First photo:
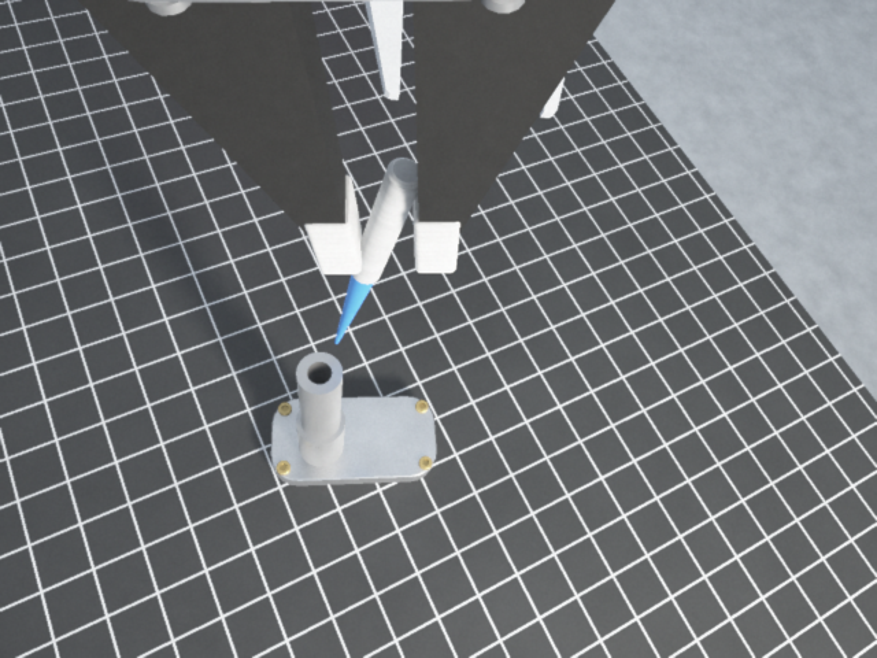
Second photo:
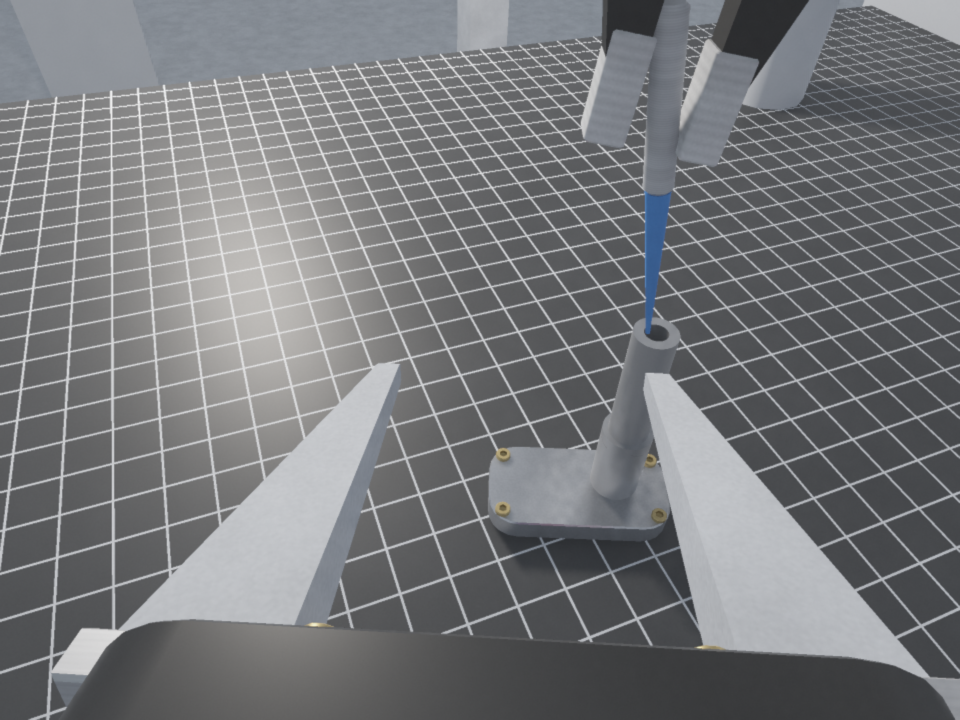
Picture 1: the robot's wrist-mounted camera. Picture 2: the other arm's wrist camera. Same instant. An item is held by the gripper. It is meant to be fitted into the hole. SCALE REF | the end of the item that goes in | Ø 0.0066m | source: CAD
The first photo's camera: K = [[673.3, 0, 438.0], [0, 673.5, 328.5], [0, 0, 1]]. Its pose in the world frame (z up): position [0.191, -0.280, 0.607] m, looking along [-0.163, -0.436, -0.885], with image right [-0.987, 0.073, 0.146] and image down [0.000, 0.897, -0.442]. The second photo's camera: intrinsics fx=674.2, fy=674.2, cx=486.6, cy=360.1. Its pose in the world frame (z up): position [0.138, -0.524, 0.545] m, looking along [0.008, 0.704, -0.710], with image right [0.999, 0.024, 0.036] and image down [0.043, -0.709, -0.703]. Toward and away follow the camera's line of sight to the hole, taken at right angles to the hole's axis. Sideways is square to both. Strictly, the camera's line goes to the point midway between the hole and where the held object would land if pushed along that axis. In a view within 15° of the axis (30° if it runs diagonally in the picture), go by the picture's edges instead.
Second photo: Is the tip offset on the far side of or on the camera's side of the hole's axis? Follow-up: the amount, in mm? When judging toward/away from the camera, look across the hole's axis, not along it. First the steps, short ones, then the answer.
The second photo: tip at [647, 332], hole at [656, 332]
The first photo: tip at [336, 341], hole at [319, 373]
Let g be the gap along the axis, d the offset away from the second photo's camera, and s the offset to the right in the second photo
s ≈ -2.6 mm
In the second photo it looks -0.6 mm out along the axis: 0.76 g + 0.65 d + 0.01 s = -0.6
In the first photo it looks 9.8 mm out along the axis: 0.38 g - 0.87 d + 0.32 s = 9.8
Solving: g = 7.1 mm, d = -9.1 mm
So: Camera's side, 9.1 mm
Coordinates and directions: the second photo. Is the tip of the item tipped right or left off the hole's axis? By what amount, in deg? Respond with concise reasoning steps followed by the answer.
Tip at [647, 332]
50 mm back along its center line: [658, 181]
If it were straight, that would be at [688, 185]
The difference has a component of 30.3 px left
At about 4.08 px/mm, that's 30.3 / 4.08 = 7.4 mm
Its top leans asin(7.4 / 50) = 9° that way, so its tip points right
So: Right, 9°
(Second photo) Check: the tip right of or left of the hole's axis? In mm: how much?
Left, 2.6 mm
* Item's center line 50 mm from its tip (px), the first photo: [366, 267]
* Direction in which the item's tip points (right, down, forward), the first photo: [-0.29, 0.40, 0.87]
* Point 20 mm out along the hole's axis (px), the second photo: [671, 283]
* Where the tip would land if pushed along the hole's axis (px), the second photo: [643, 349]
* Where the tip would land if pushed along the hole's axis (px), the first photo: [336, 351]
